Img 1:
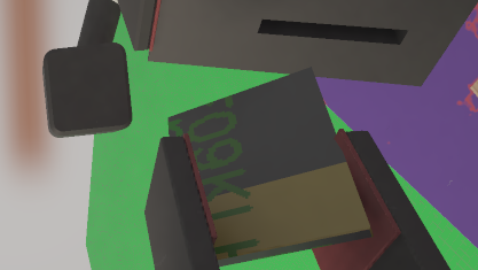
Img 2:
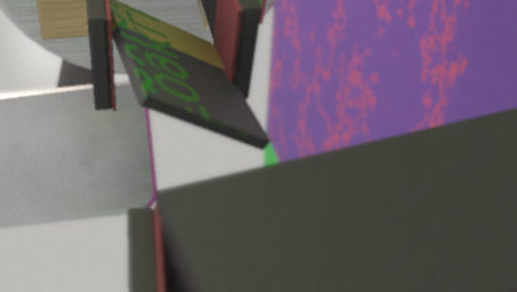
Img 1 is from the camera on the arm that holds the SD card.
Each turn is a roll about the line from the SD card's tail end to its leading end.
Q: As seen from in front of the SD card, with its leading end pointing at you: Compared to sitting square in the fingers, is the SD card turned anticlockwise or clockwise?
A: Clockwise

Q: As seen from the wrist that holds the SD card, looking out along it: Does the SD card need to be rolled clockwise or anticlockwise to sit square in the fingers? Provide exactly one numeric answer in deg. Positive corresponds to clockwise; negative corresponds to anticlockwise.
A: 31.5

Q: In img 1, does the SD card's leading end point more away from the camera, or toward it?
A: Away
